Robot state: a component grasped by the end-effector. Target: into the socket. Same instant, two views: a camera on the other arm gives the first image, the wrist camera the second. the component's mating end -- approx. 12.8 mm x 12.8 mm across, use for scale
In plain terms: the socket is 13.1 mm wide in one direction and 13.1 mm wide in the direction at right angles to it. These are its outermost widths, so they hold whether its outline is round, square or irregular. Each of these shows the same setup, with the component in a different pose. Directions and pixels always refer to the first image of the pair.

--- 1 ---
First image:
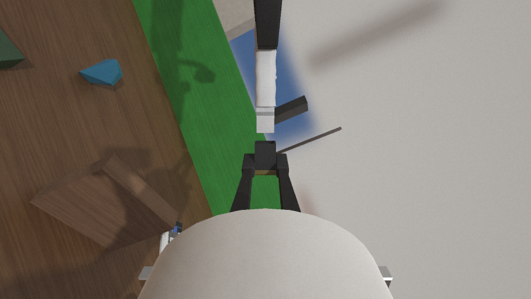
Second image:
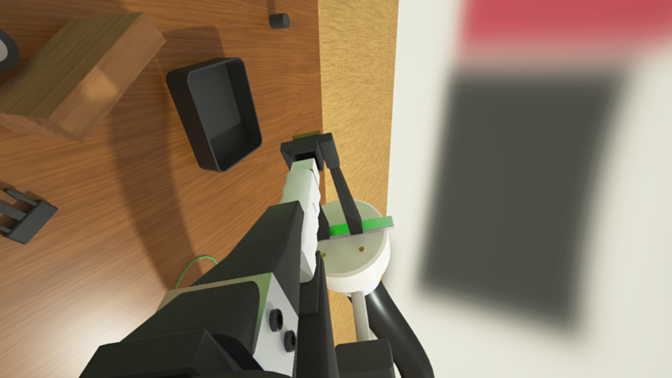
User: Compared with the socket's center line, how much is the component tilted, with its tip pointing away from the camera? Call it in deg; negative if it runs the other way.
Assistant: 0
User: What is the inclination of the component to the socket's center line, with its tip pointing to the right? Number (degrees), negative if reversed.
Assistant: 0
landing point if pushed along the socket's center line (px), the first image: x=265, y=142
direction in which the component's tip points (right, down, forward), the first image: [0.00, 0.97, 0.22]

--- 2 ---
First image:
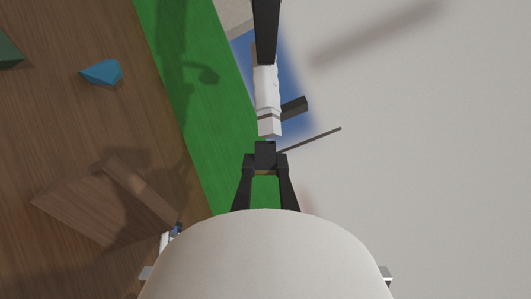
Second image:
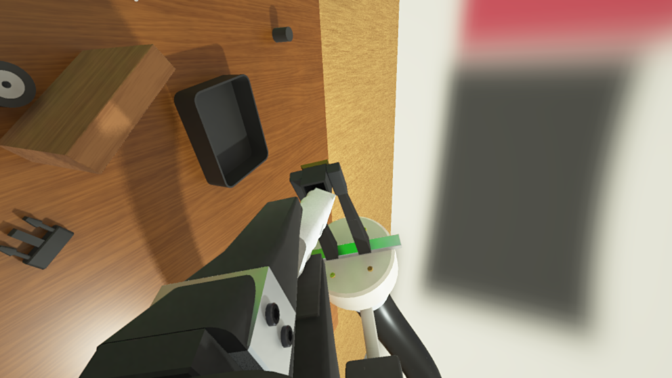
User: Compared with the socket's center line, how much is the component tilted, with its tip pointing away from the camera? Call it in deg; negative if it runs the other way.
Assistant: -21
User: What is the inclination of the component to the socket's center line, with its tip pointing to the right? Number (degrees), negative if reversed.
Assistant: 5
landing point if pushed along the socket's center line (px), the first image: x=270, y=142
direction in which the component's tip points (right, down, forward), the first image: [0.08, 0.99, -0.14]

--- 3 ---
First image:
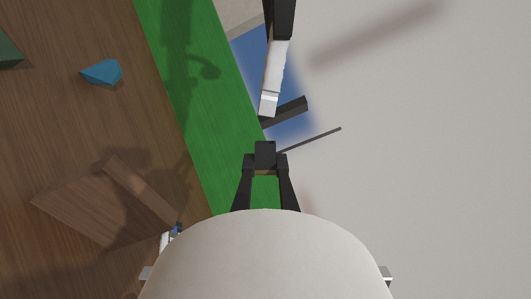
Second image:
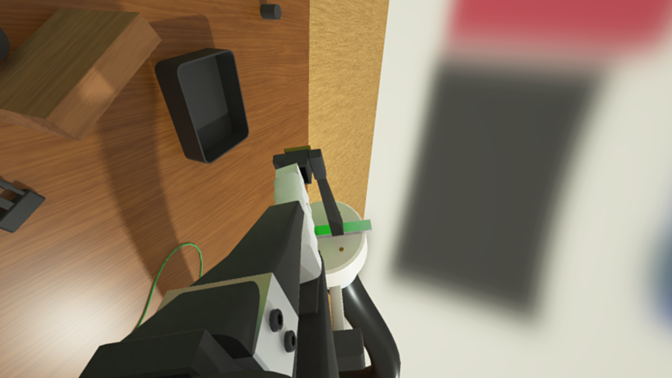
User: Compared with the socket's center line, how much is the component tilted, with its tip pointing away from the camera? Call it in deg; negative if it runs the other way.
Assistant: -5
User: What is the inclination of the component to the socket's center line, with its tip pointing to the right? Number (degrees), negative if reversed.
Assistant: -10
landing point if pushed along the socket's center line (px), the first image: x=265, y=139
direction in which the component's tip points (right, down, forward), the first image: [-0.17, 0.98, 0.13]

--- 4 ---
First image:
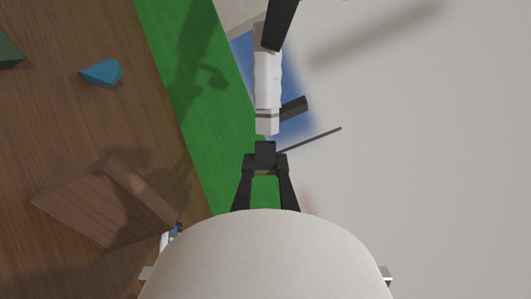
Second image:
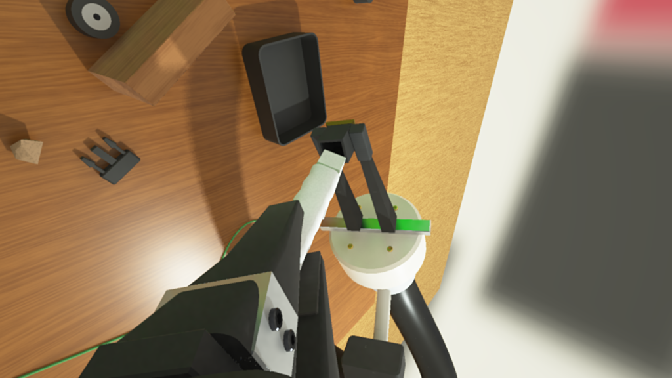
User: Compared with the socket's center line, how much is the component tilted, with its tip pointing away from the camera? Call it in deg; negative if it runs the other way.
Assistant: 2
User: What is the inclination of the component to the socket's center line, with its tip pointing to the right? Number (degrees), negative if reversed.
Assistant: 0
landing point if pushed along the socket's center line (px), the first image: x=267, y=142
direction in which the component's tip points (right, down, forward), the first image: [0.00, 0.96, 0.26]

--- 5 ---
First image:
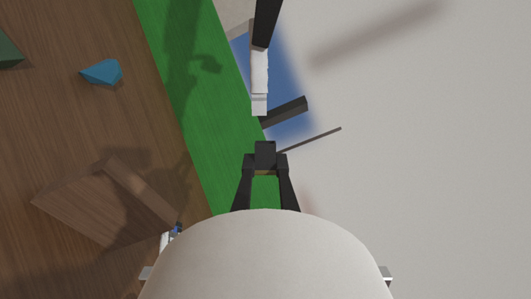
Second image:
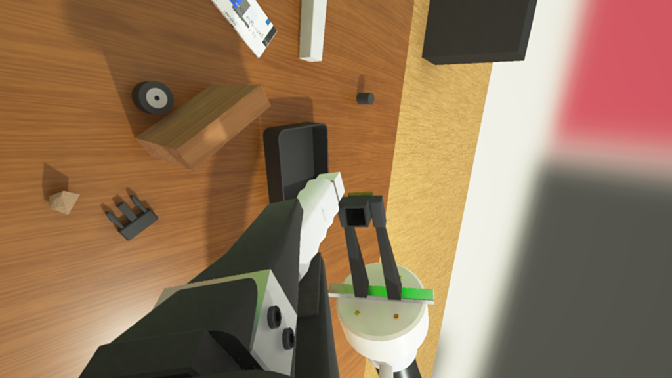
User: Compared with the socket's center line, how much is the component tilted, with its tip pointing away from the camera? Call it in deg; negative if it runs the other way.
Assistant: 5
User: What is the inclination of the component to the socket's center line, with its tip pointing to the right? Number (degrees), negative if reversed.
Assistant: 0
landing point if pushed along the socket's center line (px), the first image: x=259, y=136
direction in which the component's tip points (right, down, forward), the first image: [0.00, 0.95, 0.32]

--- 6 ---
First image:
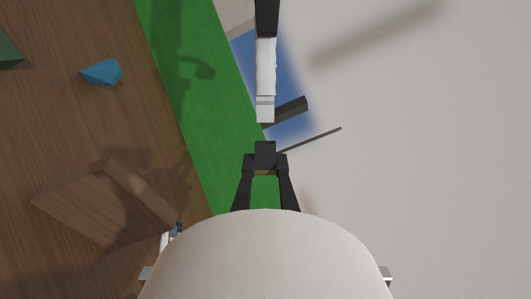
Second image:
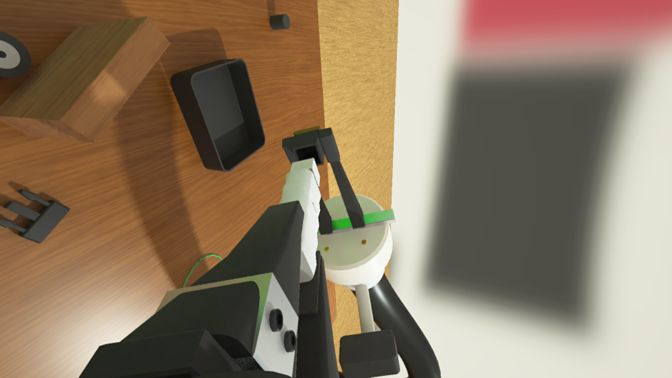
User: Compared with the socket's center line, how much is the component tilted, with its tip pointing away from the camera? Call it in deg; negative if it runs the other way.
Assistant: 0
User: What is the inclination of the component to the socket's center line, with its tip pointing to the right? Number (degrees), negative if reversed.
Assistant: 0
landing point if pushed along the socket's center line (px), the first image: x=265, y=142
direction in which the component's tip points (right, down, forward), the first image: [0.00, 0.97, 0.22]
